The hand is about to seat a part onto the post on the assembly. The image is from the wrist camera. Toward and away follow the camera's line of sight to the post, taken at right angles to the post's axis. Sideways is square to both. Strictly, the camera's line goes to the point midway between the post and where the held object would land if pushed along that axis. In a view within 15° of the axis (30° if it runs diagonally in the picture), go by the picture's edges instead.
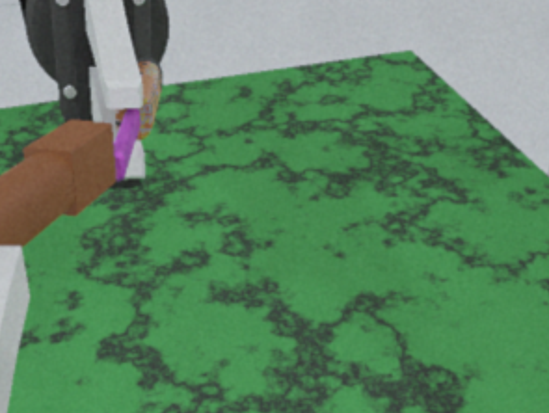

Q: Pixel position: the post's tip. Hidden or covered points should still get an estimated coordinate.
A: (116, 167)
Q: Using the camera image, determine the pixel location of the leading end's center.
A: (93, 151)
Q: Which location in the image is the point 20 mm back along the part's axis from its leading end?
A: (49, 183)
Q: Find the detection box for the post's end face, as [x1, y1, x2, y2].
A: [112, 156, 120, 178]
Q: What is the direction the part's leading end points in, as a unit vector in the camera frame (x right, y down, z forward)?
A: [0.27, -0.46, 0.85]
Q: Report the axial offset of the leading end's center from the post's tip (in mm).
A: 1.6
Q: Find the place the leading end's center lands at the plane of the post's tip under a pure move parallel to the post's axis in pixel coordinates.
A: (94, 148)
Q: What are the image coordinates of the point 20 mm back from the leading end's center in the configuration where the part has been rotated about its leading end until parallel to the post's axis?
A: (79, 183)
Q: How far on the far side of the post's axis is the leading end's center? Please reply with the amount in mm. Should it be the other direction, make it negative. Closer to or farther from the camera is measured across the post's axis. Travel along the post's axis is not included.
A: -2.1
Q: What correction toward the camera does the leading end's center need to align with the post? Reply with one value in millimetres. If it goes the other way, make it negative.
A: -2.1
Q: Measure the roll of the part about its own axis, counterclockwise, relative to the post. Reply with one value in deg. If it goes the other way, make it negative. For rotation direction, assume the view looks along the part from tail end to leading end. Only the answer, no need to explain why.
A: 1
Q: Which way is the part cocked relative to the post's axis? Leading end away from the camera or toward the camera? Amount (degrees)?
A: 8 deg toward
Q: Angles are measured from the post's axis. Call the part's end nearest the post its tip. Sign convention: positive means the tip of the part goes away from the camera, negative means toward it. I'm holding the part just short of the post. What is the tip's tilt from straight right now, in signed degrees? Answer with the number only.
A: -8
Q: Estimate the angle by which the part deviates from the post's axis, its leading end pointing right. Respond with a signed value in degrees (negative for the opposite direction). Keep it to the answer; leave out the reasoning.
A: 15
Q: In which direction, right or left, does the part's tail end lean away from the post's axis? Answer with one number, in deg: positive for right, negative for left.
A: -15
